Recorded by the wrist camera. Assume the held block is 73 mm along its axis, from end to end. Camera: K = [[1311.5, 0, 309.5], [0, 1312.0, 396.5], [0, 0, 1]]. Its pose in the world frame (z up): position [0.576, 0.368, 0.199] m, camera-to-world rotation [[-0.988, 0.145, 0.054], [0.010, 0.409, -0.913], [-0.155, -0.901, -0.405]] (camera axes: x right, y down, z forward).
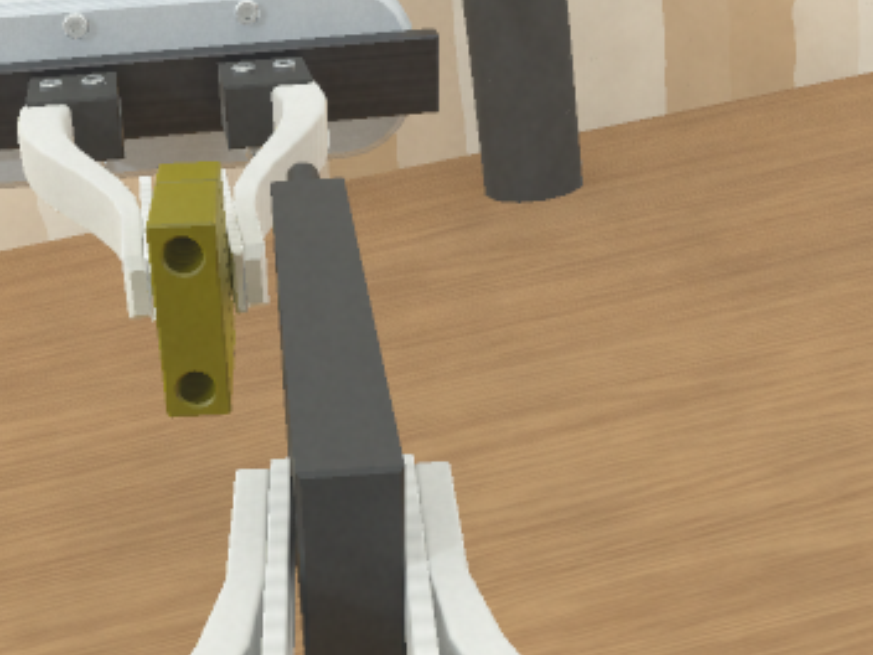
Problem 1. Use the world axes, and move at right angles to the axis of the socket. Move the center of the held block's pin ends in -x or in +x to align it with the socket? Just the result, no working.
+x

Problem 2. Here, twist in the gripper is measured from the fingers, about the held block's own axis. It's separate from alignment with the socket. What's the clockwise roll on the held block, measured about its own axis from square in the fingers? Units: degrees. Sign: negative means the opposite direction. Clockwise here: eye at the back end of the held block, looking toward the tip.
0

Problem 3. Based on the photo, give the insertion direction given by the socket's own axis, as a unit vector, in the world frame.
[0.00, -0.99, 0.11]

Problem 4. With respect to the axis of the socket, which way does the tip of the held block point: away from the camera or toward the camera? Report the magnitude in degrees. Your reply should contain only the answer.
Toward, 1°

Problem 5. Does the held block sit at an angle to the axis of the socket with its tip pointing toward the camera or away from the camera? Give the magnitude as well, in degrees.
Toward, 1°

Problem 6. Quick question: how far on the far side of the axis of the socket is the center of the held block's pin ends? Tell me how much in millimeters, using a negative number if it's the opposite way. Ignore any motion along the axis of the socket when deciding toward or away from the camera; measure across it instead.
-12.9

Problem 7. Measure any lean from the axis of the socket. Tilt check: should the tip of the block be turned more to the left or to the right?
right

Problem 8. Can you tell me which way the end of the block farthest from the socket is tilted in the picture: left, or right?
Right

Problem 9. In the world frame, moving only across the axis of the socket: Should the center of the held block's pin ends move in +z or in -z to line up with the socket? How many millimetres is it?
-z, 9.4 mm

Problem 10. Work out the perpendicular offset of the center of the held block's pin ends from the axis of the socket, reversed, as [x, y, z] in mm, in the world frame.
[17.3, -1.0, -9.4]

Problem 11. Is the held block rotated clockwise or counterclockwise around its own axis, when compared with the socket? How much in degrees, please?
0°
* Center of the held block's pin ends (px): (306, 249)
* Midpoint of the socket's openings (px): (190, 324)
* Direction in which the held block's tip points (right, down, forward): [-0.06, -0.52, 0.85]
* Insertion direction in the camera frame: [-0.03, -0.50, 0.86]
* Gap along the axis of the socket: 2.6 mm
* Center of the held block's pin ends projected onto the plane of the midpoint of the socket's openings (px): (305, 241)
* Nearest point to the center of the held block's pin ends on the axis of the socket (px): (189, 333)
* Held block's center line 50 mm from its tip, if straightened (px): (318, 460)
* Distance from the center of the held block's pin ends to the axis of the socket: 19.7 mm
